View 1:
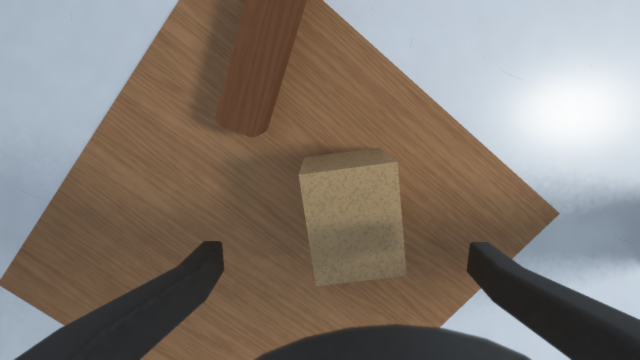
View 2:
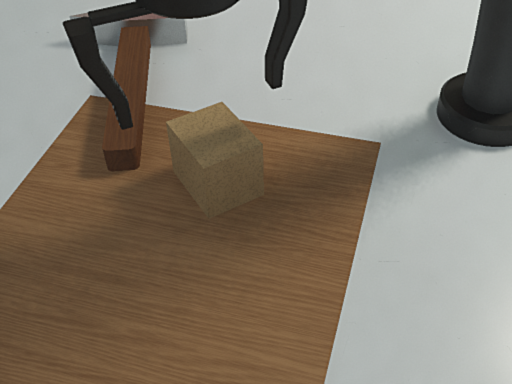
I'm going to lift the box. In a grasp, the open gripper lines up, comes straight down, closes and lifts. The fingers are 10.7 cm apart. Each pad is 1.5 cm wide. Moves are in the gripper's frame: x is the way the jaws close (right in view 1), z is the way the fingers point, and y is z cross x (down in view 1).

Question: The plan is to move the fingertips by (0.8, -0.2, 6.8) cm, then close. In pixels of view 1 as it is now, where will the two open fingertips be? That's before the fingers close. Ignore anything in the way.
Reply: (267, 204) and (433, 204)

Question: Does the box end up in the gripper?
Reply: Yes.

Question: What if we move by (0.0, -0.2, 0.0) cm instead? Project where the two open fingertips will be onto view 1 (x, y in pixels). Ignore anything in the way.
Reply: (223, 253) and (468, 254)

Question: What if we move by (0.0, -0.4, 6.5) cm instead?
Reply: (254, 203) and (422, 203)
